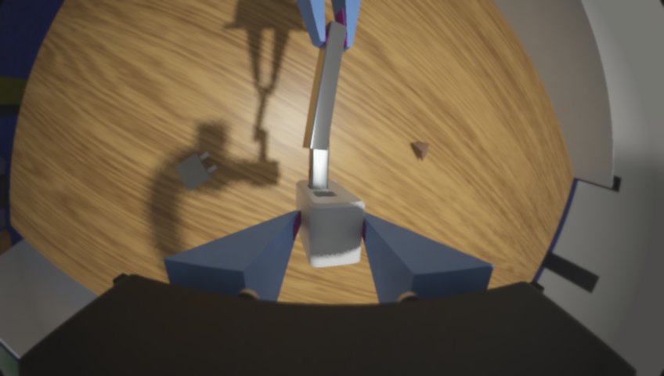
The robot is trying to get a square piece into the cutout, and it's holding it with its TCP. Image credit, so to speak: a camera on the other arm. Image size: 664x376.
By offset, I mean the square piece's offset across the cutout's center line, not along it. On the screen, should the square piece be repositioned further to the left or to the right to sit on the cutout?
It should be repositioned further to the right.

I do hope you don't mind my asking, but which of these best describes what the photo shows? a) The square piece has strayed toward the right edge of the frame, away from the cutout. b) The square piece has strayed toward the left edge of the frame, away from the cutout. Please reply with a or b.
b

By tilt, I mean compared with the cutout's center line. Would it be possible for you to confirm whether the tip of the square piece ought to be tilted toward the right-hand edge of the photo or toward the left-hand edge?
It ought to be tilted toward the right-hand edge.

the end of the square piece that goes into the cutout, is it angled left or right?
left

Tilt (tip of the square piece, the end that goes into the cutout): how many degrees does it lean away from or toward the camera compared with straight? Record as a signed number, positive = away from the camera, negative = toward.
-7°
